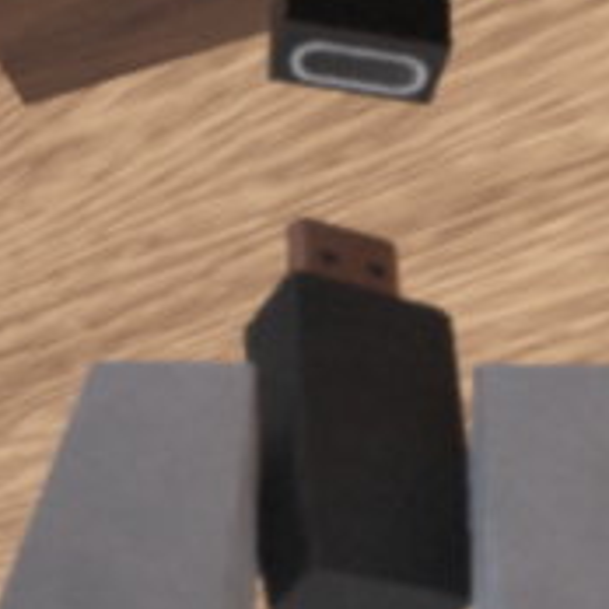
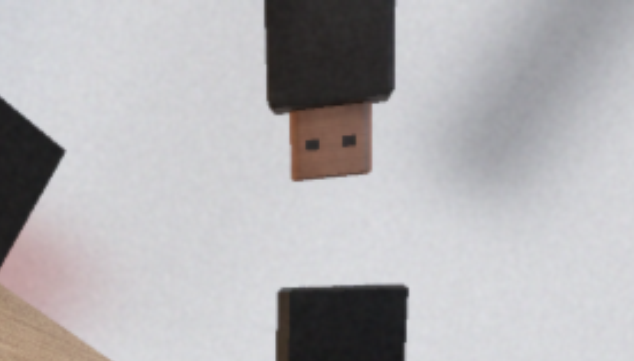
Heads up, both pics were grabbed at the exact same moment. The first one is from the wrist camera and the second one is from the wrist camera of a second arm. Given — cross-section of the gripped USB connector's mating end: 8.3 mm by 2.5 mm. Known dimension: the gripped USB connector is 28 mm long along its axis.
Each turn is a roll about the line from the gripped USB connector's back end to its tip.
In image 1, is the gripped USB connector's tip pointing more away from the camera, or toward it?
away
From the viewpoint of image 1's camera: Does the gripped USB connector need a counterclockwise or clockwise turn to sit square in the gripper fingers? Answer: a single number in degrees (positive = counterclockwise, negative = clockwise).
+28
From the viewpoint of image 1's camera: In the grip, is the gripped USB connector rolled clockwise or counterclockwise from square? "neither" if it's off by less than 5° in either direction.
clockwise
